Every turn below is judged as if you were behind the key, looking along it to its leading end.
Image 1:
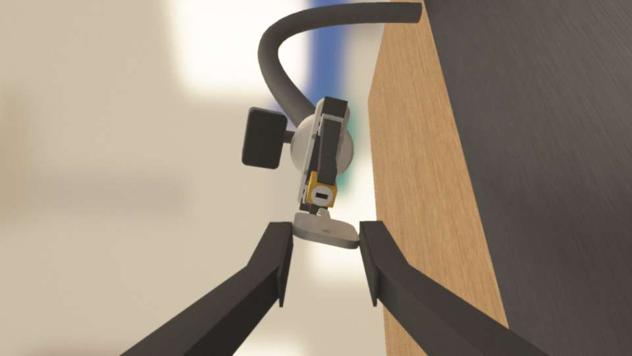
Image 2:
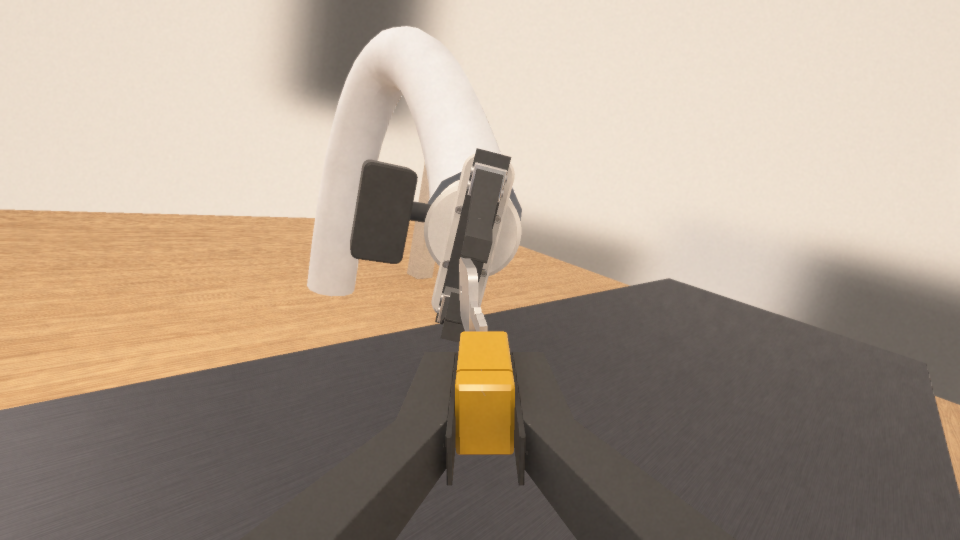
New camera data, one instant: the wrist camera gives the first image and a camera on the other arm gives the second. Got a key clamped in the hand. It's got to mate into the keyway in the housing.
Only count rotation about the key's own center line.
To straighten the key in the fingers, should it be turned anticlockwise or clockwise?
Anticlockwise
